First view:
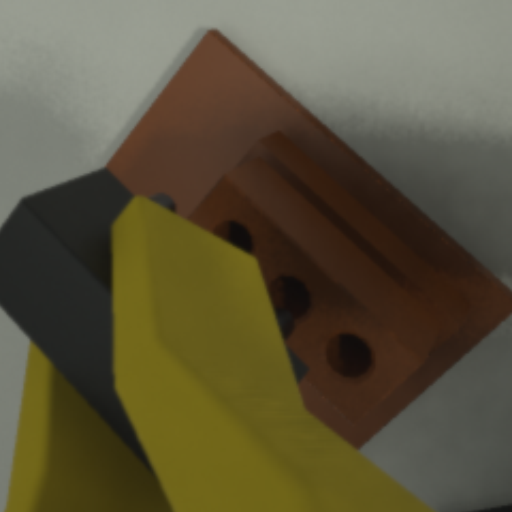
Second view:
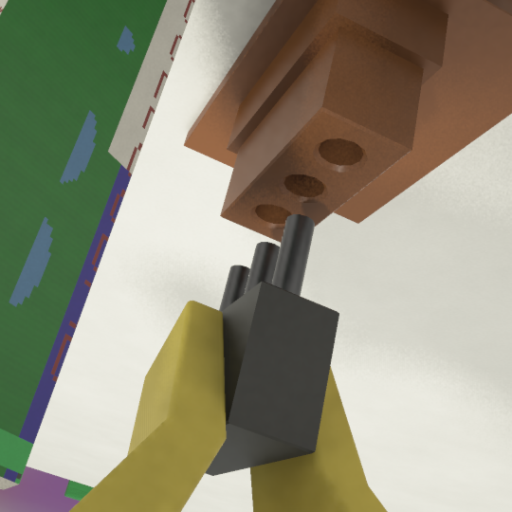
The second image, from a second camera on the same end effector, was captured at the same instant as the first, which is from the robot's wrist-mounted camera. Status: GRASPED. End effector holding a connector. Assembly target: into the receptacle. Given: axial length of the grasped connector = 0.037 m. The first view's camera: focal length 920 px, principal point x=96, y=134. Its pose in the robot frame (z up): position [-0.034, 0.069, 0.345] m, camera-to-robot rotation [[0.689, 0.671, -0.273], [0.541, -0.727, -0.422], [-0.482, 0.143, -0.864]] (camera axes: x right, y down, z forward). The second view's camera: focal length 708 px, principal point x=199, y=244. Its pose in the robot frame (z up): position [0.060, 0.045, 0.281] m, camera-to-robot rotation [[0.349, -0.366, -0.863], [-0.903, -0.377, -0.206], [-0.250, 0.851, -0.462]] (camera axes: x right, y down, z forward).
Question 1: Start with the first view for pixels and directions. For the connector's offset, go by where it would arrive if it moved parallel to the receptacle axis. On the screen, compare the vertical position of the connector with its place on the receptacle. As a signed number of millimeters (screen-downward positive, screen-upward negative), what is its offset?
-6.3 mm
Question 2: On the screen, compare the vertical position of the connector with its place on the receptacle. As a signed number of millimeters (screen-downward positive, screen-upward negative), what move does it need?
+6.3 mm
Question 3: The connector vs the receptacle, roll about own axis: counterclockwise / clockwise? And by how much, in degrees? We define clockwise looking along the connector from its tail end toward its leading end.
0.0°
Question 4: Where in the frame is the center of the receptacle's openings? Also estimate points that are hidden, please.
x=287, y=299
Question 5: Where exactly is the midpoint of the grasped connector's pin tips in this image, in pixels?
x=219, y=264
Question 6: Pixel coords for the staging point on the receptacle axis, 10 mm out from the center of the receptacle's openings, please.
x=266, y=319
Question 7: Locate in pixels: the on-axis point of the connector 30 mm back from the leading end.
x=128, y=330
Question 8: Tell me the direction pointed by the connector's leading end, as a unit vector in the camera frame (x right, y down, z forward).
[0.48, -0.14, 0.86]
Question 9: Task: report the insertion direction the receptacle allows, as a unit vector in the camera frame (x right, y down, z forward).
[0.48, -0.14, 0.86]
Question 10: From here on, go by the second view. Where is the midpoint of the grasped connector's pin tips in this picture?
x=268, y=248
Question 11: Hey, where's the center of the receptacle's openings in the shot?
x=303, y=189
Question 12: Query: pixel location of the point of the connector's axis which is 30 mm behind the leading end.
x=230, y=409
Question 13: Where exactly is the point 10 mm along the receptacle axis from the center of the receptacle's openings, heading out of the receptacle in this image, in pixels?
x=292, y=238
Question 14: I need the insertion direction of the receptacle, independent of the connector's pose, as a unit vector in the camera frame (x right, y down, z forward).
[0.25, -0.85, 0.46]
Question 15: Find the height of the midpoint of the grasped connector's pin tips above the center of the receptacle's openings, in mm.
7.5 mm
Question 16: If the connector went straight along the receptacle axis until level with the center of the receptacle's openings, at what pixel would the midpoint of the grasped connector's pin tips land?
x=277, y=213
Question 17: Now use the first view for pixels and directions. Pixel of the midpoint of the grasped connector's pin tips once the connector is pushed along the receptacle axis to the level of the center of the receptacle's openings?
x=236, y=251
